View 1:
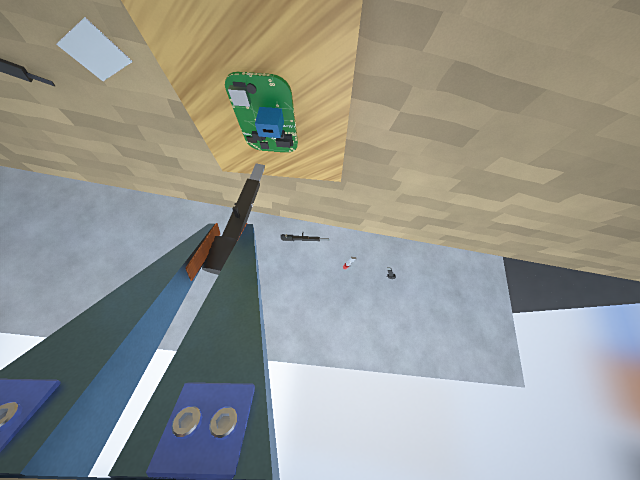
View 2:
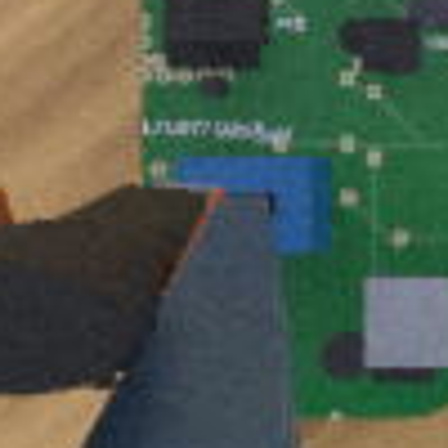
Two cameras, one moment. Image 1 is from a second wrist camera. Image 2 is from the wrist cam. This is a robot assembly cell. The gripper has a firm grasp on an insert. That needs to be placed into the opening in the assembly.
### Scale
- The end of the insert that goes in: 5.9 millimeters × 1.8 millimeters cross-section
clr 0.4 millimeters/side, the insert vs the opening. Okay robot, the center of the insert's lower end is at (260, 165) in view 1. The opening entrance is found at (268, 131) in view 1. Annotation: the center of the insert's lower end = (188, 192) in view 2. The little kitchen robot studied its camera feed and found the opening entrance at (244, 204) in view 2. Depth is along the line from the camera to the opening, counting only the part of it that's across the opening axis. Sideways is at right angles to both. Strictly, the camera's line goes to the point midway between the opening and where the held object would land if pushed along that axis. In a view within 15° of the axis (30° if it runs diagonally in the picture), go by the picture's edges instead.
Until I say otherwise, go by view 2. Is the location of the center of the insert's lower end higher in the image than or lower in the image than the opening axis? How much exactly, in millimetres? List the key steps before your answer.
Leading end at (188, 192), opening at (244, 204)
Gap along the axis ≈ 26.4 mm
Pushed straight in, it lands at (243, 192)
Its miss has a component of 12.7 px toward the top of the picture
Scale that way ≈ 8.9 px/mm
Offset = 12.7 / 8.9 = 1.4 mm
Answer: 1.4 mm higher
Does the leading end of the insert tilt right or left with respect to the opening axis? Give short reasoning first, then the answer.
Leading end at (188, 192)
50 mm back along its center line: (77, 273)
If it were straight, that would be at (24, 193)
The difference has a component of 49.5 px right
At about 14.47 px/mm, that's 49.5 / 14.47 = 3.4 mm
Its rear end leans asin(3.4 / 50) = 4° that way, so its leading end points left
Answer: Left
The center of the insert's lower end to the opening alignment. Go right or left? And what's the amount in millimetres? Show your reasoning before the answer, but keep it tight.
Leading end at (188, 192), opening at (244, 204)
Gap along the axis ≈ 26.4 mm
Pushed straight in, it lands at (243, 192)
Its miss has a component of 0.4 px left
Scale that way ≈ 9.05 px/mm
Offset = 0.4 / 9.05 = 0.0 mm
Answer: 0.0 mm
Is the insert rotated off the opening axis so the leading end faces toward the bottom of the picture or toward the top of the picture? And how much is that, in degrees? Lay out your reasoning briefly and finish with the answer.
Leading end at (188, 192)
50 mm back along its center line: (77, 273)
If it were straight, that would be at (24, 193)
The difference has a component of 80.2 px toward the bottom of the picture
At about 14.09 px/mm, that's 80.2 / 14.09 = 5.7 mm
Its rear end leans asin(5.7 / 50) = 7° that way, so its leading end points toward the top of the picture
Answer: 7° up
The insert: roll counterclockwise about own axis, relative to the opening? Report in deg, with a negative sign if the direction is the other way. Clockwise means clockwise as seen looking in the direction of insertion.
-5
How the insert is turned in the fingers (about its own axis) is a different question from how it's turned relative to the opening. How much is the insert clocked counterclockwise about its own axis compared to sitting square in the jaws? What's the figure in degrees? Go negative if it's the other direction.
-5
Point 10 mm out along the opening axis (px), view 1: (265, 142)
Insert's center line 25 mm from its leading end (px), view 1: (247, 196)
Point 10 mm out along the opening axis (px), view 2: (225, 205)
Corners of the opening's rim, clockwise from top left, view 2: (214, 193), (274, 194), (274, 216), (214, 215)
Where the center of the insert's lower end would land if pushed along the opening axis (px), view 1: (268, 132)
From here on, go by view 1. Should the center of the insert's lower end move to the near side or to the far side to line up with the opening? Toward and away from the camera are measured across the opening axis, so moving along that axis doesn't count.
Near side
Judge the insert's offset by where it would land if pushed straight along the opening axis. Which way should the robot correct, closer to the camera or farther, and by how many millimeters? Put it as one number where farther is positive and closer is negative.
-1.3 mm
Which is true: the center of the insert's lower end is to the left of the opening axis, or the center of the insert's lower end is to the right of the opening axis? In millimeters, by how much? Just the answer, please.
0.6 mm right
